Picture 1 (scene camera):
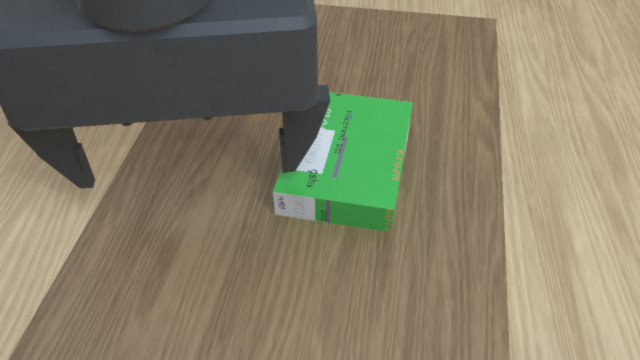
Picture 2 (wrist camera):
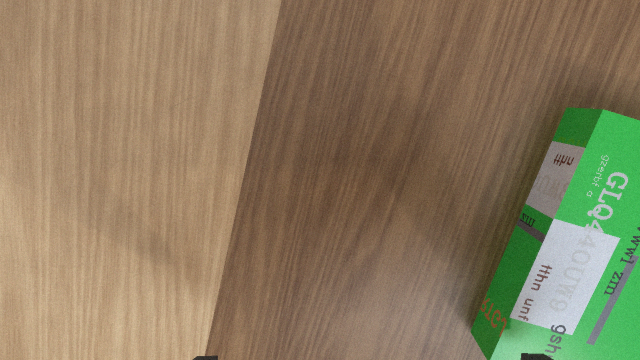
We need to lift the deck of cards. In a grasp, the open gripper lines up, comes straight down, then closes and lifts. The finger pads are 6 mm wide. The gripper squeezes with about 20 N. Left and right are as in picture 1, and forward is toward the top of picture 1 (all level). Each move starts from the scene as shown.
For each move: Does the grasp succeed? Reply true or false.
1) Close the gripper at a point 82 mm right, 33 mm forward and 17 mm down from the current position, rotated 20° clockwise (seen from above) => true
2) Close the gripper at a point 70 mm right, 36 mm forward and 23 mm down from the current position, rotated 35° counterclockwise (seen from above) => false
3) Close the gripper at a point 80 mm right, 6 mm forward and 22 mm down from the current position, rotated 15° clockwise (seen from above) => true
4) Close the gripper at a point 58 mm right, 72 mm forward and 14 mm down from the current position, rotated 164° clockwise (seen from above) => false
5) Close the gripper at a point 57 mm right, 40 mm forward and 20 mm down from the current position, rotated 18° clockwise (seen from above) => false
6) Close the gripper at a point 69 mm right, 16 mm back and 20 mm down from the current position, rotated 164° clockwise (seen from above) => false
